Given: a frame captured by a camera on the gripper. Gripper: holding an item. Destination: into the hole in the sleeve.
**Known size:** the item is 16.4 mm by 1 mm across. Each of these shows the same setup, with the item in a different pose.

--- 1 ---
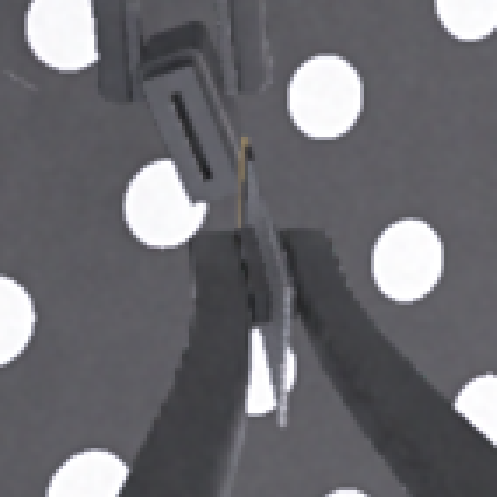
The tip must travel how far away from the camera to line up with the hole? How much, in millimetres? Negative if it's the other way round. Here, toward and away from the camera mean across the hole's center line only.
4.7
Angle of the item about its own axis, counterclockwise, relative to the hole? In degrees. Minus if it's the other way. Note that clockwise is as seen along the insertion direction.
-22
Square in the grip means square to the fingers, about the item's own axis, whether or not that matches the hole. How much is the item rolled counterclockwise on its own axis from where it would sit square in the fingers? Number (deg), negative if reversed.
-3
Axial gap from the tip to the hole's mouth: 30.0 mm

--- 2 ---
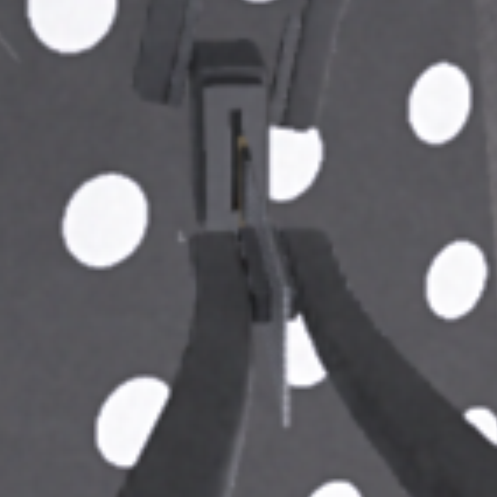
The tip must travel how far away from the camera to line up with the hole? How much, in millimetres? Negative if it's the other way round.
0.0
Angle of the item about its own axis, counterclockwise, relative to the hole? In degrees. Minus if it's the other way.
0
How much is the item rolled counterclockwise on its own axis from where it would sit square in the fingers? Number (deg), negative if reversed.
0
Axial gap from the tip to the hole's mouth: 12.0 mm

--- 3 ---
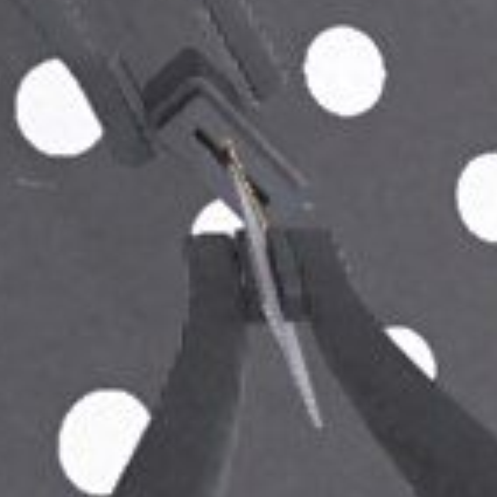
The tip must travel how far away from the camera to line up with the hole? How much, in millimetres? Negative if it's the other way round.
1.6
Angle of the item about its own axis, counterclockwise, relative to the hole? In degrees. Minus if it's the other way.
-20
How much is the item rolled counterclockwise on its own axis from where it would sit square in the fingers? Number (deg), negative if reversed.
21
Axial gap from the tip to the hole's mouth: 11.4 mm

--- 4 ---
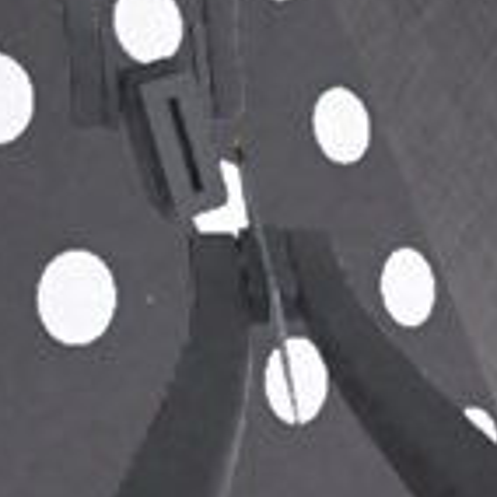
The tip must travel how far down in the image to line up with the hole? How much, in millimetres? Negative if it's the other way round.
-3.2
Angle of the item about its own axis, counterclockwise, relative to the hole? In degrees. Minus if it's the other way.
-5
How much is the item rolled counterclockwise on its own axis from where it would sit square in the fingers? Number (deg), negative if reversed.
8
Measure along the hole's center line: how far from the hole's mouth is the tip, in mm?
Can't tell exactly from nearly end-on: about 25 to 47 mm. A side view would settle it.
